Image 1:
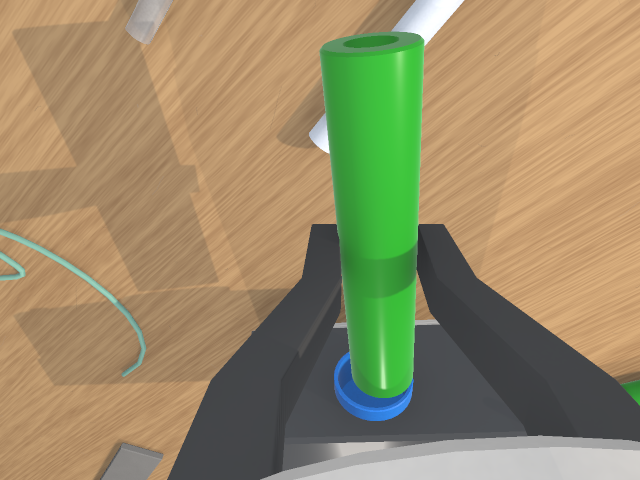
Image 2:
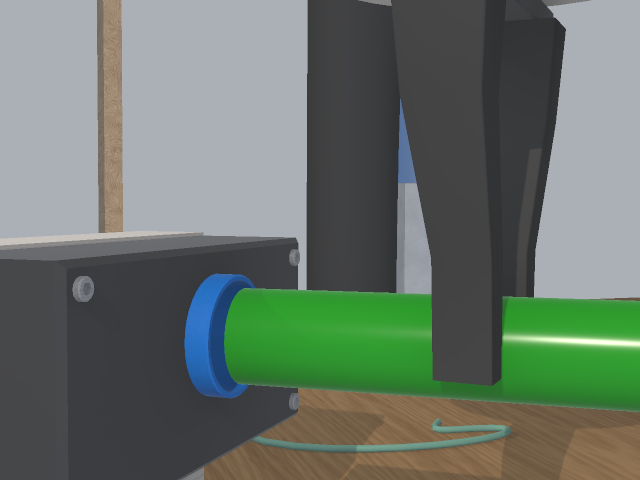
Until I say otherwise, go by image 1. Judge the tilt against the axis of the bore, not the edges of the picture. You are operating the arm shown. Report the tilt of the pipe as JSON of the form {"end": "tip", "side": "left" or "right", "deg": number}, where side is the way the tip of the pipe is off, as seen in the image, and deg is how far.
{"end": "tip", "side": "right", "deg": 3}

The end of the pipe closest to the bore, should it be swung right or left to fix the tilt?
It should be swung left.

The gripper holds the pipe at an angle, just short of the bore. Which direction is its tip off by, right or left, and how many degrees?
Right, 3 degrees

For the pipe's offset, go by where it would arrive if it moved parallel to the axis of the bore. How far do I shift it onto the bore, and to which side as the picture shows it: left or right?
3.1 mm to the left

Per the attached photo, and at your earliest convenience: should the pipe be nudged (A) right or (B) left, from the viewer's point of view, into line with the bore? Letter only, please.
B
